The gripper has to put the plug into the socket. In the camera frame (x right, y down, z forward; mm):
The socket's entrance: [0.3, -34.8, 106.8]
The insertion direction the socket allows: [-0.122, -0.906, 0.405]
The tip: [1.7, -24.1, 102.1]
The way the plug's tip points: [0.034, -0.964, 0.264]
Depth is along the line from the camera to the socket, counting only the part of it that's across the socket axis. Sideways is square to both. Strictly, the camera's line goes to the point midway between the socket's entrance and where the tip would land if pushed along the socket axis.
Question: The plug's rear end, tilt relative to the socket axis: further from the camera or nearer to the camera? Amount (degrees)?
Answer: Further, 8 degrees
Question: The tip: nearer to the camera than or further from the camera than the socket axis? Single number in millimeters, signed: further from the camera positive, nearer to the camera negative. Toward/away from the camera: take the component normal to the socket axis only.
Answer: 0.1
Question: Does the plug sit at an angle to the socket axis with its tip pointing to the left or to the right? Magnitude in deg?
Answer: Right, 10 degrees
